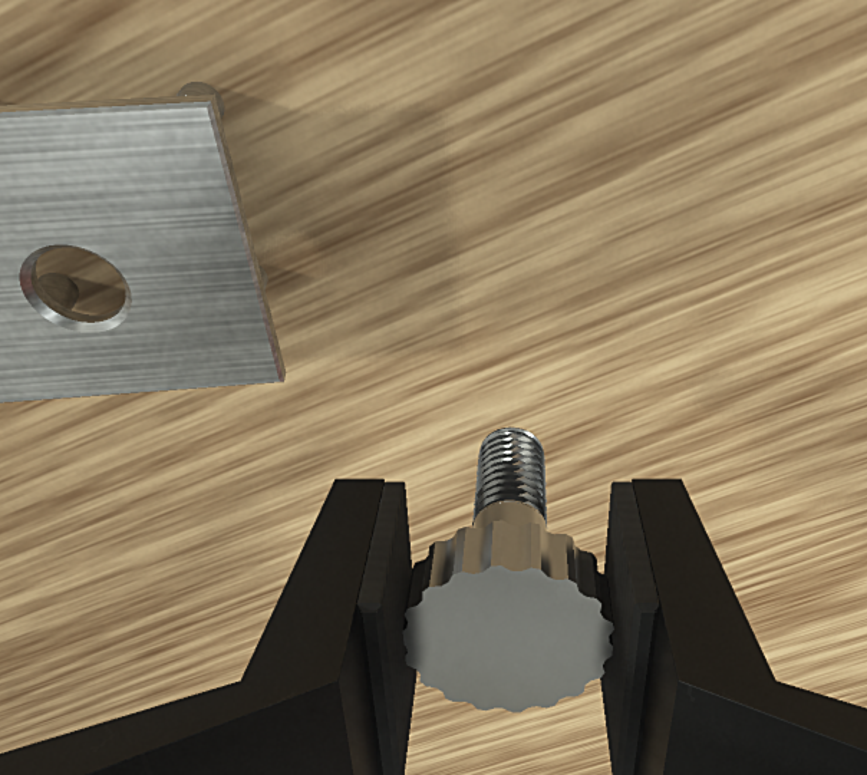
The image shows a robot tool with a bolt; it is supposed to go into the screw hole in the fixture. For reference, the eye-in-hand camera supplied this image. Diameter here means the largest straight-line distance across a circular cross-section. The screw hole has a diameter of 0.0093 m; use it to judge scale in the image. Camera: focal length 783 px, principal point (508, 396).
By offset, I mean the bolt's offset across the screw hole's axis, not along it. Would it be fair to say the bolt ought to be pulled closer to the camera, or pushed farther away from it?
pulled

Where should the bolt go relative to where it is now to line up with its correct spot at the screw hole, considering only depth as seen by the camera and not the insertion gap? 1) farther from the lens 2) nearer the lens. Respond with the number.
2

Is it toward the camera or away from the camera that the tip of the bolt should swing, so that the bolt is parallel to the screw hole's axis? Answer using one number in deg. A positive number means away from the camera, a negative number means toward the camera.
-5

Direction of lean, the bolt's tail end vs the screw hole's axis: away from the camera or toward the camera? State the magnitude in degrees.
5 deg toward

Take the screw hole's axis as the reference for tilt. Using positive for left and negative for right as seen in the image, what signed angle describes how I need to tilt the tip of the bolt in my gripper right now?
8°

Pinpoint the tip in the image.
(511, 452)

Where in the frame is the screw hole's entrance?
(76, 290)

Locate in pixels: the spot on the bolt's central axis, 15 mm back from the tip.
(509, 538)

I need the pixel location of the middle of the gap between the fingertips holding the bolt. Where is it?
(508, 572)

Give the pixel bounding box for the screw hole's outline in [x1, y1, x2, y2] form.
[27, 251, 123, 326]

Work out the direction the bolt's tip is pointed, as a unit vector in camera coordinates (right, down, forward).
[0.02, -0.53, 0.85]

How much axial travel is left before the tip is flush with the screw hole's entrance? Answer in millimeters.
7.8 mm

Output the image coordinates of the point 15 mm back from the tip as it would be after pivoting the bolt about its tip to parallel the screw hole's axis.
(525, 551)

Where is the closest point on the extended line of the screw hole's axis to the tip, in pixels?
(50, 332)

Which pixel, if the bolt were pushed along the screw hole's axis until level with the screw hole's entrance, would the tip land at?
(505, 410)
